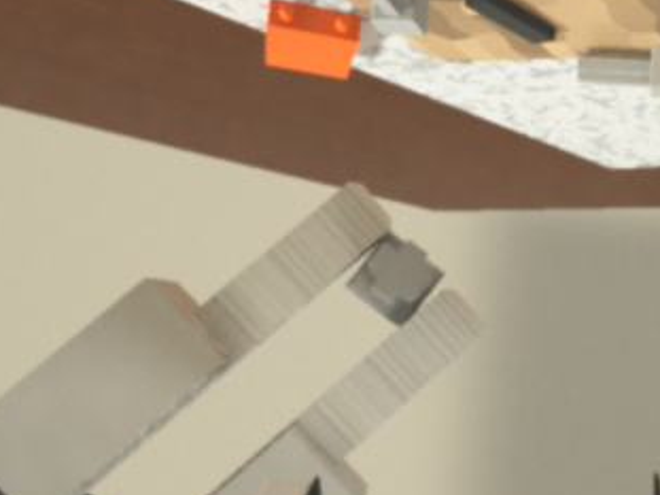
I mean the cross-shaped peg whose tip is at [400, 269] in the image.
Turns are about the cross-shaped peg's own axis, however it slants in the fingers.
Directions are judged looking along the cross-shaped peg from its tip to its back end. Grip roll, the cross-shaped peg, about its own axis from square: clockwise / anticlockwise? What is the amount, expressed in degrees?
Anticlockwise, 11°
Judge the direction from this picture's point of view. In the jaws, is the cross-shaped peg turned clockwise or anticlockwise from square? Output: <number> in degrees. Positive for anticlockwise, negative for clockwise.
+11
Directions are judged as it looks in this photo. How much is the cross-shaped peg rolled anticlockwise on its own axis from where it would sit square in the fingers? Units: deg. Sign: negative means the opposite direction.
+11
